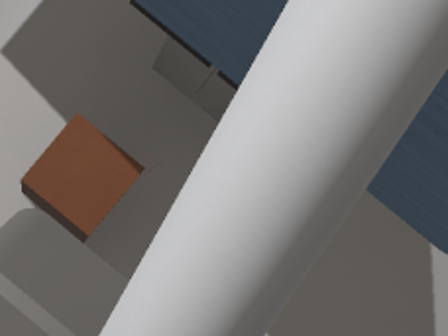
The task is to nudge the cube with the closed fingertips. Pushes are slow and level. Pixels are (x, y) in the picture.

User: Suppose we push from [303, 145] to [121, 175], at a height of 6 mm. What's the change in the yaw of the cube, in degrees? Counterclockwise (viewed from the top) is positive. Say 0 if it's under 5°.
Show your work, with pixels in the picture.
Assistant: In the picture, it goes mostly left.
The center of mass is at [80, 181].
The push's line passes through the center of mass.
Pushing left, through the center of mass, slides it with almost no turn.
Answer: 0
